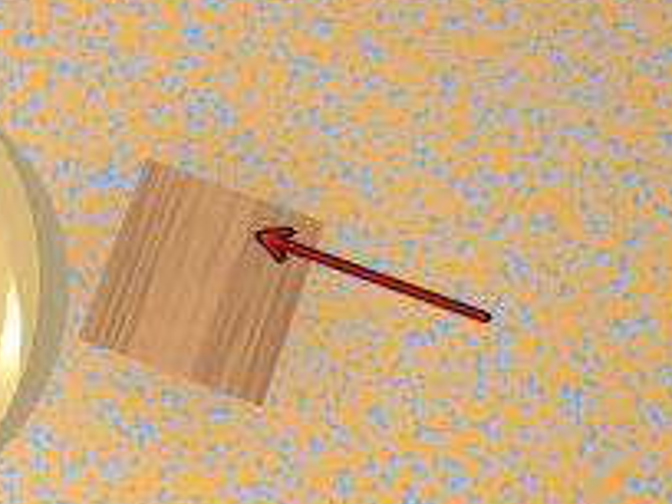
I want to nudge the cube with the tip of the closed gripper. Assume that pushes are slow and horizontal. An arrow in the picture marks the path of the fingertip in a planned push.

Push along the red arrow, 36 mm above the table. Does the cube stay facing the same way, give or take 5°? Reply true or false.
false
